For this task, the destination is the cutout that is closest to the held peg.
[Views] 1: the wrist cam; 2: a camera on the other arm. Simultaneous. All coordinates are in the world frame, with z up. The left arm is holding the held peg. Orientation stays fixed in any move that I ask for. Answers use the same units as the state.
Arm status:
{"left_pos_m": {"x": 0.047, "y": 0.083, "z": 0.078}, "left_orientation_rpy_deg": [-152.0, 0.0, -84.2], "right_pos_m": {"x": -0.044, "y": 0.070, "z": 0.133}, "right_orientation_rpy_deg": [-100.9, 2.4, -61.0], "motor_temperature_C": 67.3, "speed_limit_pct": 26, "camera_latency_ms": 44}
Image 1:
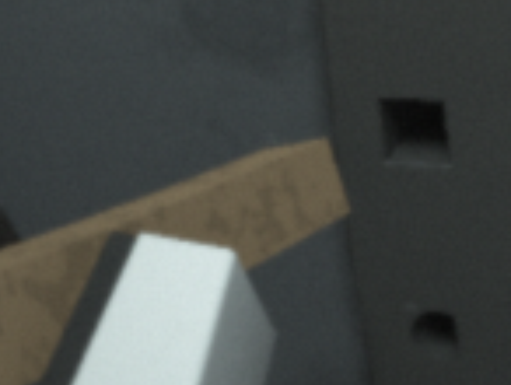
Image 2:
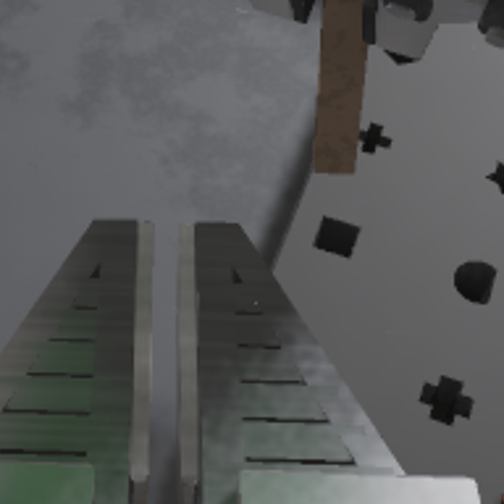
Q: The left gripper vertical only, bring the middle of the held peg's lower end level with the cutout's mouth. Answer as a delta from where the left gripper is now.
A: {"x": 0.000, "y": 0.000, "z": -0.024}
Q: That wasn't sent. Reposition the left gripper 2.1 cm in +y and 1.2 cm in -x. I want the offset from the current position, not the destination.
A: {"x": -0.012, "y": 0.021, "z": 0.000}
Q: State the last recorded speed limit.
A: 26%
